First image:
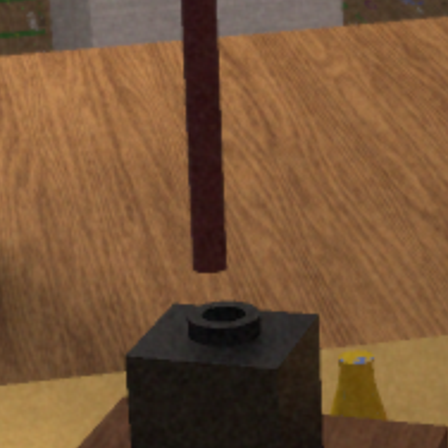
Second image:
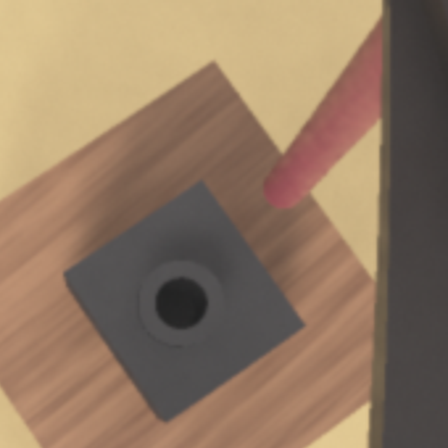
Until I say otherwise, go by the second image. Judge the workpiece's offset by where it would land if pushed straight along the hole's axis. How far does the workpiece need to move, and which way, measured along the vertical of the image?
17.9 mm toward the bottom
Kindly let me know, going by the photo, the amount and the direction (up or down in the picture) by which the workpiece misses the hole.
Up, 17.9 mm
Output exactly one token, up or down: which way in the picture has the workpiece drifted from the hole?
up
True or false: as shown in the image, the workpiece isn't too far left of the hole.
True
